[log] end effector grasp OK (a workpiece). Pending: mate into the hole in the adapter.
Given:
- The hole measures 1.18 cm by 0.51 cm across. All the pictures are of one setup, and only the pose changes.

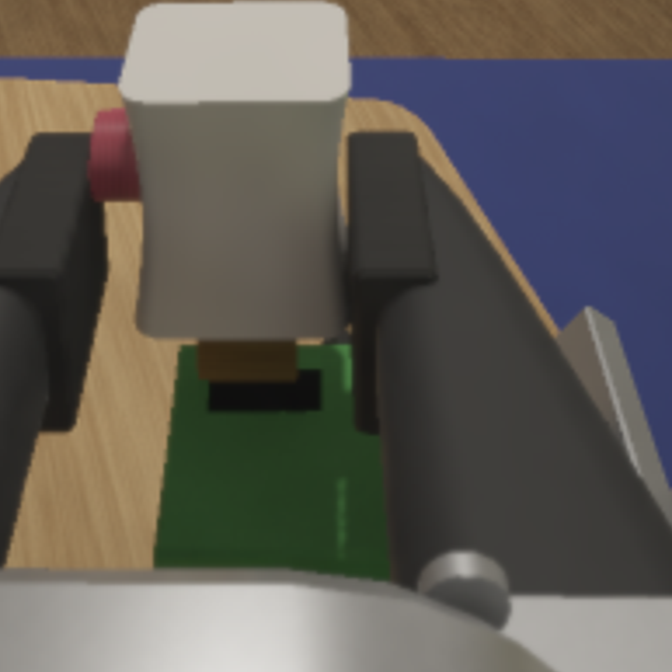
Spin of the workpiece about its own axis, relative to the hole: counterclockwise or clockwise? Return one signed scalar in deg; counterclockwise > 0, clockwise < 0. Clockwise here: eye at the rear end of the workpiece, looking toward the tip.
0
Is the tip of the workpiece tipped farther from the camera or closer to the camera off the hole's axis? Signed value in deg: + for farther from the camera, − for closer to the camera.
0
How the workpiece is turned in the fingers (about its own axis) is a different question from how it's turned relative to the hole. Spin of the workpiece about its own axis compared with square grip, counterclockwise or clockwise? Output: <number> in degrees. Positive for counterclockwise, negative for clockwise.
0
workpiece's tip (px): (248, 366)
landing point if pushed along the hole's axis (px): (248, 376)

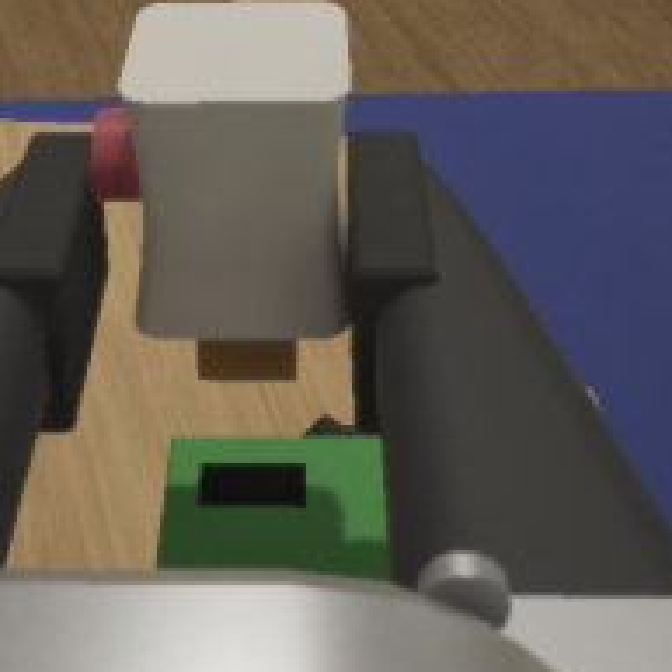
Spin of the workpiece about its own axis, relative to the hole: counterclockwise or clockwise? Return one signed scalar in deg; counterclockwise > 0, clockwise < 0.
0
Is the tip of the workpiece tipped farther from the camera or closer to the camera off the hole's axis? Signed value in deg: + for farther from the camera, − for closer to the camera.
0
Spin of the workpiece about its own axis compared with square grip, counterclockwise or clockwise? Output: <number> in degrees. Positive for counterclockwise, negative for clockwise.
0
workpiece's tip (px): (248, 366)
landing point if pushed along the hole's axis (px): (252, 484)

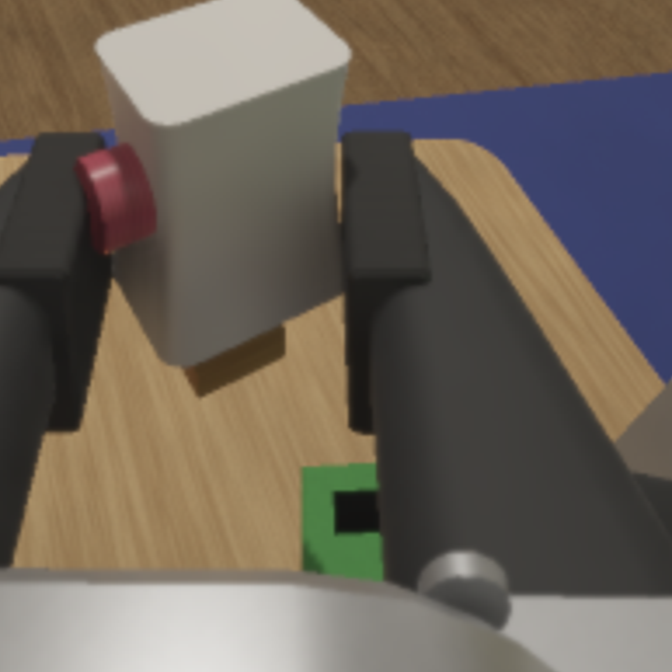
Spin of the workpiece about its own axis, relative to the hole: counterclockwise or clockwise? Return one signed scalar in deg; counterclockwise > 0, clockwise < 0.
31
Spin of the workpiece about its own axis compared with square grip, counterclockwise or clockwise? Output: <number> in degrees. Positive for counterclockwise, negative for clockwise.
31
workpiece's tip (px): (234, 366)
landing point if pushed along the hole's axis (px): (259, 542)

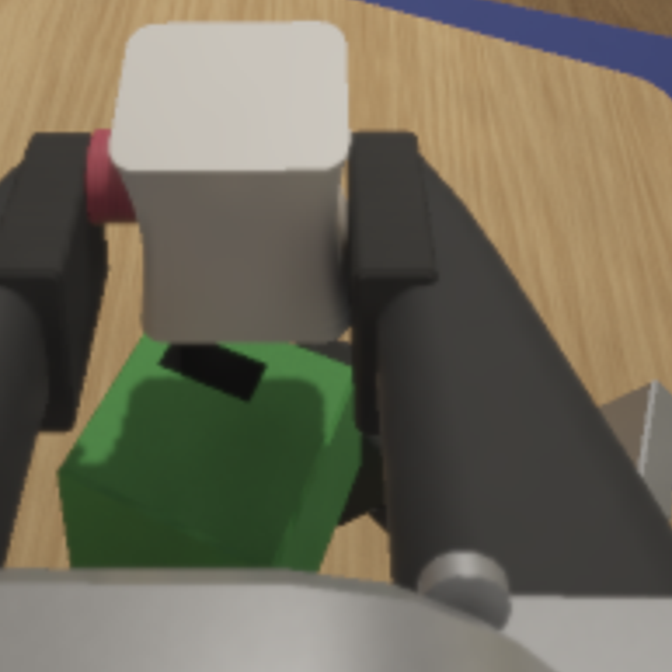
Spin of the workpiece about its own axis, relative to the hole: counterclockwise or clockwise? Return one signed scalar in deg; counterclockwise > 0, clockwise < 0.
23
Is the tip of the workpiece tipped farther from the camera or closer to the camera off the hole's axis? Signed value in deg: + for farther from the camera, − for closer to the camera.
9
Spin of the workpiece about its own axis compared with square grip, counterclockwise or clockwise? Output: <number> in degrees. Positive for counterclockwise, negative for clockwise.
0
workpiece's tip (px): (254, 327)
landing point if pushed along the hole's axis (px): (256, 382)

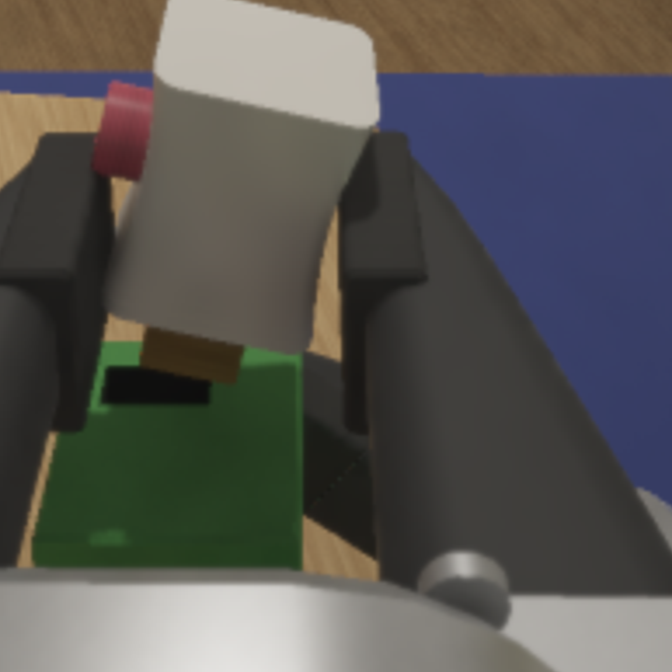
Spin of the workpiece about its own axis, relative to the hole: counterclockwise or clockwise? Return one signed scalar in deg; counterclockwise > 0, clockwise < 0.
0
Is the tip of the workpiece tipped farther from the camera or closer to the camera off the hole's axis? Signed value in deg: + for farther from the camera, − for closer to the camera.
3
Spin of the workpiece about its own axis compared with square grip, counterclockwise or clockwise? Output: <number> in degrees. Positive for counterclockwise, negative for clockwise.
0
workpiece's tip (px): (187, 361)
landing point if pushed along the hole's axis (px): (189, 393)

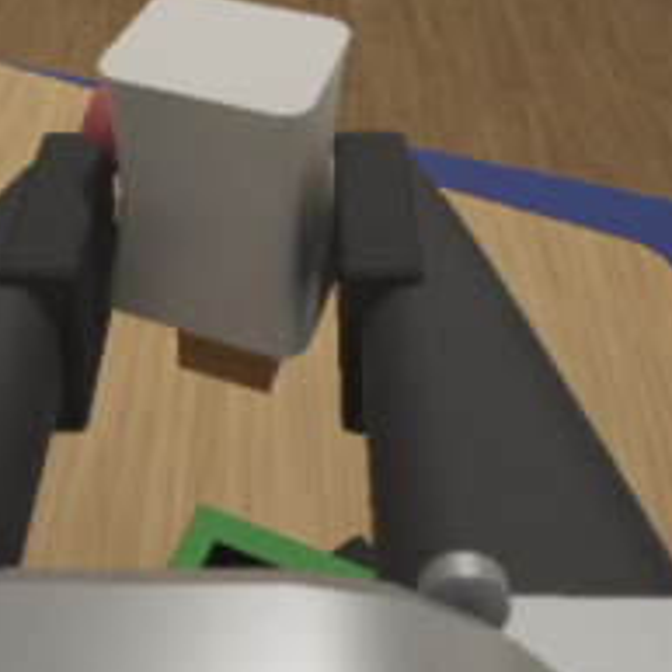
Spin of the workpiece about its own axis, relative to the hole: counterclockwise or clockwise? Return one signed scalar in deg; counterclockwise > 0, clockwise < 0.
4
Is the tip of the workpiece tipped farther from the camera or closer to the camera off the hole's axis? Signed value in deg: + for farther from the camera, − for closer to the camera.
1
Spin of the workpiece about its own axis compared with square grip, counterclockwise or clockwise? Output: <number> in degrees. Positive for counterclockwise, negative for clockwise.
-18
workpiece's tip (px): (229, 367)
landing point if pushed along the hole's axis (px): (235, 572)

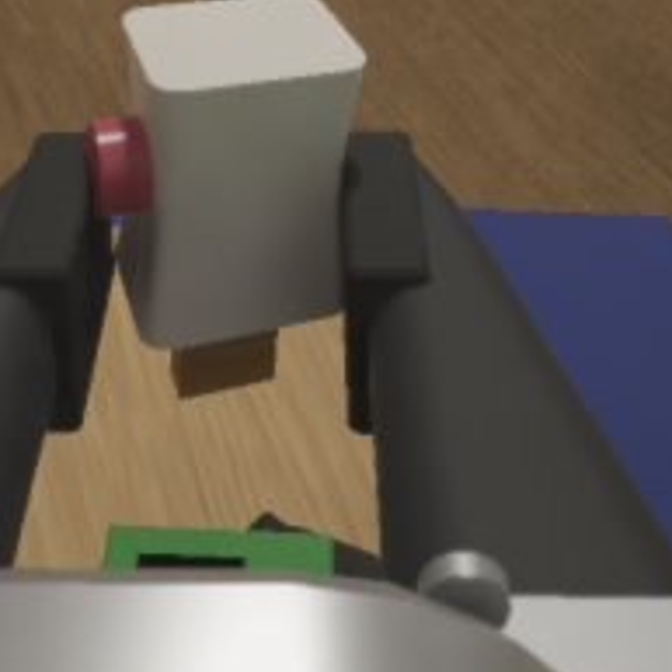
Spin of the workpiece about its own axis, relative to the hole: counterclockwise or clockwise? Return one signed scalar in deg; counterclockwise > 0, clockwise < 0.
21
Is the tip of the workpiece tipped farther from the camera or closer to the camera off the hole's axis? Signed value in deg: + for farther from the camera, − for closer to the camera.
0
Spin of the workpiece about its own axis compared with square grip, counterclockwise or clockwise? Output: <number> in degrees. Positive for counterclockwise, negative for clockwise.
21
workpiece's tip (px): (222, 377)
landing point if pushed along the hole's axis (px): (217, 576)

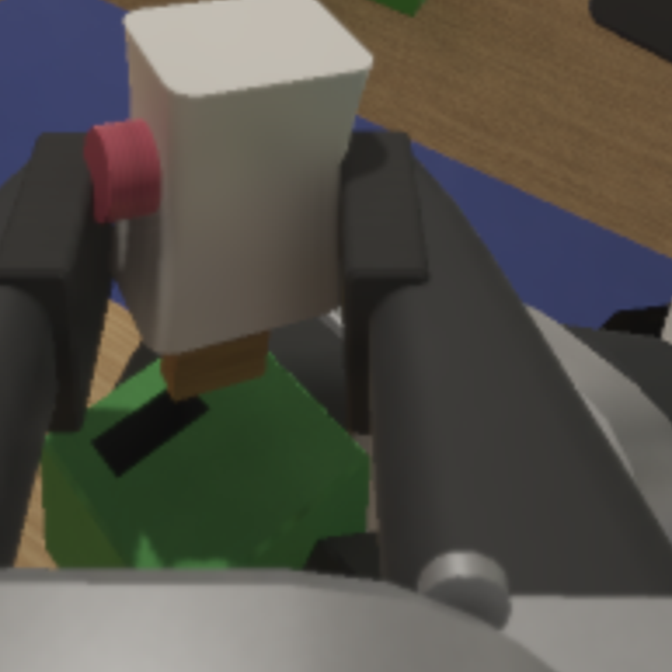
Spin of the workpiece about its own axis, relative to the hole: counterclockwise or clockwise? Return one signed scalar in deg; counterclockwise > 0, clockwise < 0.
-16
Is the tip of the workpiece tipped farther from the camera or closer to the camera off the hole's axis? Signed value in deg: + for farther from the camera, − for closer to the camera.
-7
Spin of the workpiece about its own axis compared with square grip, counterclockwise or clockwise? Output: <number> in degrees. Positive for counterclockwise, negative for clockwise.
27
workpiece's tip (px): (212, 376)
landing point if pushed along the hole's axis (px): (212, 417)
